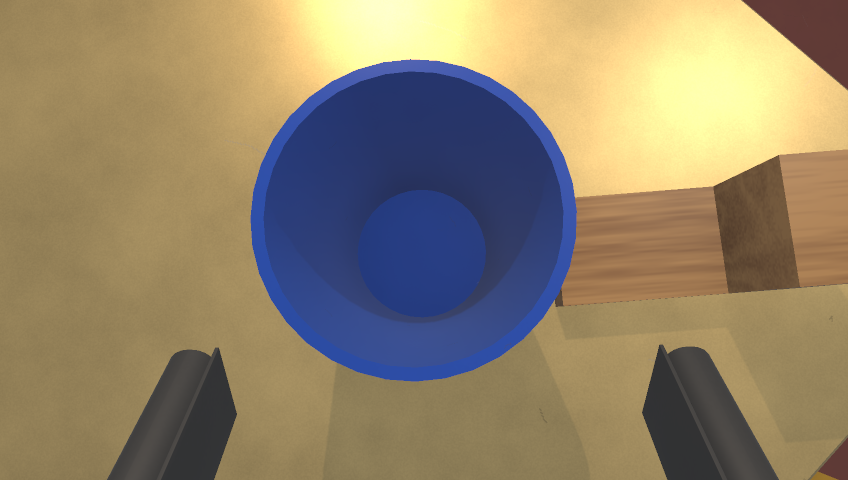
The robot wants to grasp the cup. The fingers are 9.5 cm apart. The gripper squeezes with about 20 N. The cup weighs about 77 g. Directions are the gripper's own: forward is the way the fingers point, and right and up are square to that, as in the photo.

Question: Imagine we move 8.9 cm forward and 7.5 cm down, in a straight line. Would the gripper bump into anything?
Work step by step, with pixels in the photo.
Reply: Path of the gripper's tip: [437, 380] to [437, 352]
Height above the table: 11.2 cm to -0.4 cm
After 10.7 cm, a finger hits the table at [321, 373].
Answer: Yes.
